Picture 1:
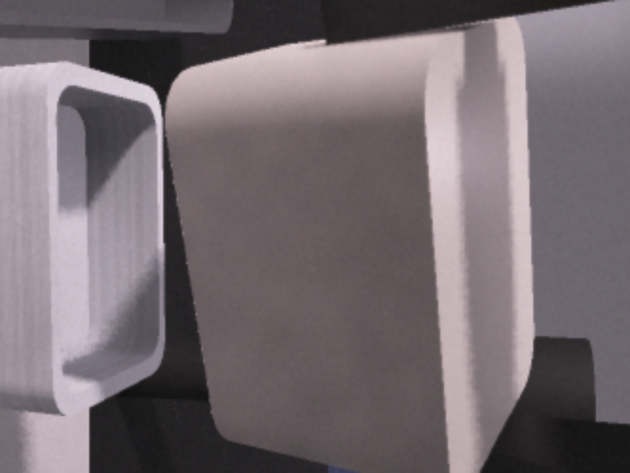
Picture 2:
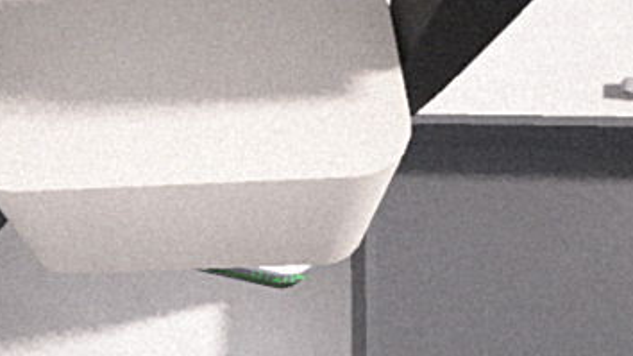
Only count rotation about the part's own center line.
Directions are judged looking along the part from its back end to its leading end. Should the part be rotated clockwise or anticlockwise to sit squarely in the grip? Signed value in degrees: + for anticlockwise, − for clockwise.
0
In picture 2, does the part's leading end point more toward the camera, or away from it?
away
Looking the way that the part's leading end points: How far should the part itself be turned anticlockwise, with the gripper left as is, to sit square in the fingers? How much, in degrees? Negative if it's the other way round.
0
